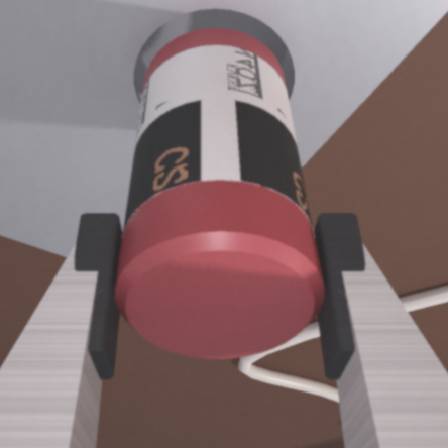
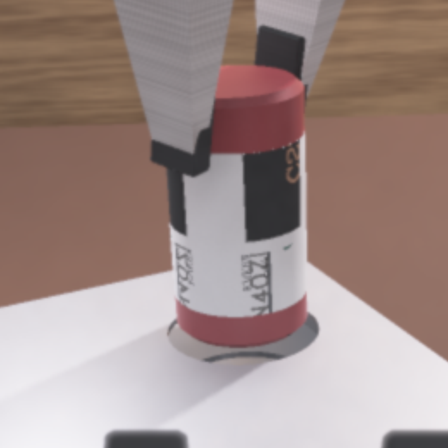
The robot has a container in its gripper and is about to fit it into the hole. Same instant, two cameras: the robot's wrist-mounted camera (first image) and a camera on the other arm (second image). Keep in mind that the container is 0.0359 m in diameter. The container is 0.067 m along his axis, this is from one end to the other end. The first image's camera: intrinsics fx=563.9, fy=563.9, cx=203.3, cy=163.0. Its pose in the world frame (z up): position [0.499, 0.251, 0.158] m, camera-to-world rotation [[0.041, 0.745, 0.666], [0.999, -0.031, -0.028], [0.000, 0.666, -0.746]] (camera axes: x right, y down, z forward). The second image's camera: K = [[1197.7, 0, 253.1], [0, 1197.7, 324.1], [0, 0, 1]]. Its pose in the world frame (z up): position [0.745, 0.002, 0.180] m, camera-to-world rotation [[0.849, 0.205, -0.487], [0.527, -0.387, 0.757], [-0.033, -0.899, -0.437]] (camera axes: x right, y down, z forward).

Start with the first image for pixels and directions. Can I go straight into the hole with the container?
Yes. It's lined up and straight, so push it straight in.
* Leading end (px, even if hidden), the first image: (214, 87)
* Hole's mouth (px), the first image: (214, 83)
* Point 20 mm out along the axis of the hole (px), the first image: (215, 130)
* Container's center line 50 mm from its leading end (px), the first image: (217, 234)
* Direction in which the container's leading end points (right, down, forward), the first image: [0.00, -0.67, 0.75]
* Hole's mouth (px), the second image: (243, 329)
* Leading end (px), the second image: (242, 321)
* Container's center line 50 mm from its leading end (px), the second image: (234, 146)
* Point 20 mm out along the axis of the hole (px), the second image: (240, 262)
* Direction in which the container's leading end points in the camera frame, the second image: [0.03, 0.90, 0.44]
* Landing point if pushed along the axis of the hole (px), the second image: (242, 329)
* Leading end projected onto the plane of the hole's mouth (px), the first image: (214, 82)
